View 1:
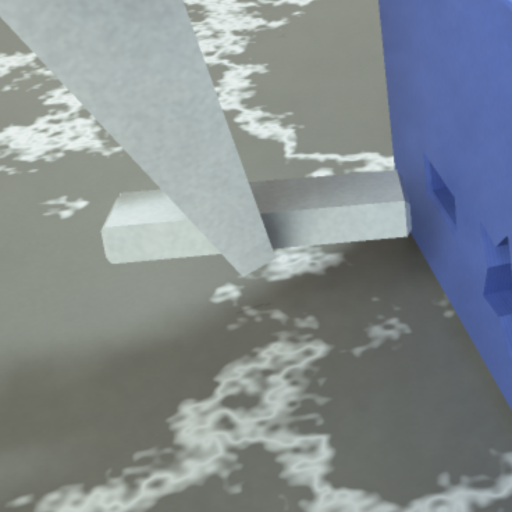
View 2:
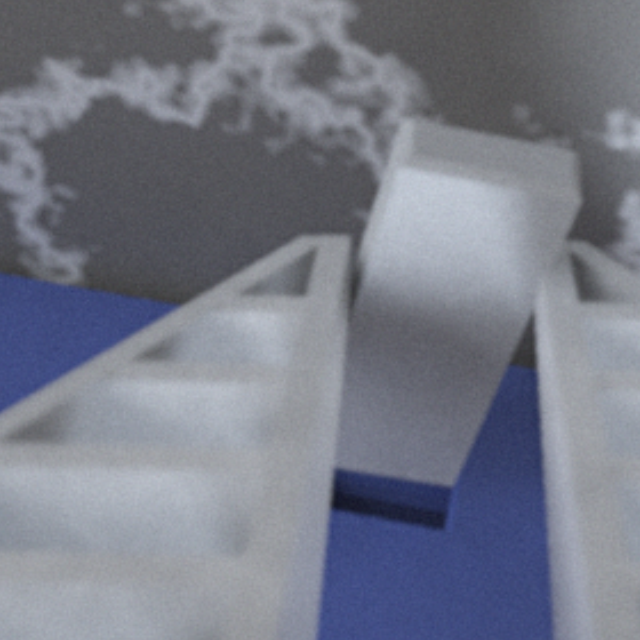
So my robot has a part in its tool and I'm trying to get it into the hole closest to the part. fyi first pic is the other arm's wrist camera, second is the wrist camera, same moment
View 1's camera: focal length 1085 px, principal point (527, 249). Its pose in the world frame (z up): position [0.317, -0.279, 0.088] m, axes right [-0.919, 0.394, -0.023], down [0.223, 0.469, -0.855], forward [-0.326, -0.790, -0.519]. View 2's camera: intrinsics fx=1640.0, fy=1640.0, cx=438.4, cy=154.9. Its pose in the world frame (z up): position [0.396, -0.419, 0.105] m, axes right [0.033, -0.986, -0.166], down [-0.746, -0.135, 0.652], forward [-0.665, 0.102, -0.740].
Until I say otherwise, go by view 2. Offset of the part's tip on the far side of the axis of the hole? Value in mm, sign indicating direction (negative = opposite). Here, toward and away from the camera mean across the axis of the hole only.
0.0
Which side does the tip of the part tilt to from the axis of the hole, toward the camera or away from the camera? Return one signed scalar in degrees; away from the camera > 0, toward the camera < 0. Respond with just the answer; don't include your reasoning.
3
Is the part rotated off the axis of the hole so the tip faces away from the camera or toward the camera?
away
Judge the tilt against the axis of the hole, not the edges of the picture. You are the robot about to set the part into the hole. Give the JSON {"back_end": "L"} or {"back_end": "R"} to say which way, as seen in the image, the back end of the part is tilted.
{"back_end": "R"}
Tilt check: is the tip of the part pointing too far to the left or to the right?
left
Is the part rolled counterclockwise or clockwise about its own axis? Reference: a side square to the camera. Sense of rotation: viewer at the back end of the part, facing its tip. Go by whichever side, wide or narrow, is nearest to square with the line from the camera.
counterclockwise
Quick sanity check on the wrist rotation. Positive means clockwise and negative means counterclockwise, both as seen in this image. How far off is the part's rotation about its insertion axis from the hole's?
-9°
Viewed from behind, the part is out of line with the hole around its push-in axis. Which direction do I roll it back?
Clockwise
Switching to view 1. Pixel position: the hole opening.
(440, 195)
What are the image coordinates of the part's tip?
(407, 201)
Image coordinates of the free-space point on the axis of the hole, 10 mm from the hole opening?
(367, 209)
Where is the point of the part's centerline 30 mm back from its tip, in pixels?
(174, 221)
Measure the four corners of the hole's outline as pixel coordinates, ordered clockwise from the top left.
(425, 157), (453, 200), (455, 234), (427, 190)
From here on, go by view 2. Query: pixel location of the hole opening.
(375, 487)
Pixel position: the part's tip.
(378, 454)
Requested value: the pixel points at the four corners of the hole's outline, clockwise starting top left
(307, 450), (454, 477), (445, 525), (294, 497)
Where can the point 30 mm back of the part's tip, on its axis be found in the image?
(465, 226)
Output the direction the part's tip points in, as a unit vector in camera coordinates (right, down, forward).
[-0.24, 0.68, 0.69]
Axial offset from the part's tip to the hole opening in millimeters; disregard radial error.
4.6 mm
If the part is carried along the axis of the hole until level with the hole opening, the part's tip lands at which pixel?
(375, 487)
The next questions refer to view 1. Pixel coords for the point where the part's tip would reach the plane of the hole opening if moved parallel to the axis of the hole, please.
(440, 195)
